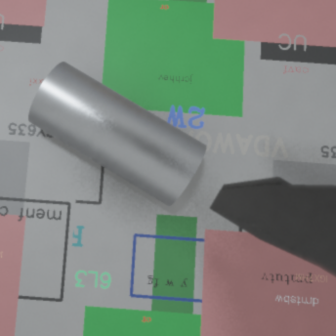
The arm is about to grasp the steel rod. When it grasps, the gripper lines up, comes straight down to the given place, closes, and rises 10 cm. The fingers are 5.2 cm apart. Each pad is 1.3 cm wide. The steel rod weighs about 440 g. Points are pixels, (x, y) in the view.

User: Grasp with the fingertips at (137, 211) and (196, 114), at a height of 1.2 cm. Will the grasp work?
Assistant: Yes.
